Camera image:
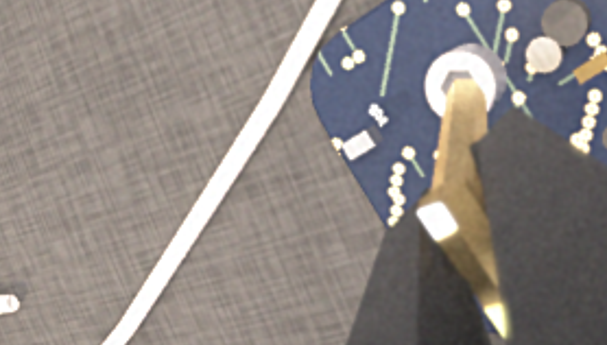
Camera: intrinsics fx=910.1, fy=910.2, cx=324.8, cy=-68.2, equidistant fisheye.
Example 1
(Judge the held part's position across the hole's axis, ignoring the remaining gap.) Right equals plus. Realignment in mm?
-2.5 mm
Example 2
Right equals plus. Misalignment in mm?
2.5 mm
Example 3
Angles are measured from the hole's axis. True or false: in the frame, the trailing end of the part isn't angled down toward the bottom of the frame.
False
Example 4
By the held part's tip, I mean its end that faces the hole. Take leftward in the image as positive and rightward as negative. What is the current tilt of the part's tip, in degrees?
15°
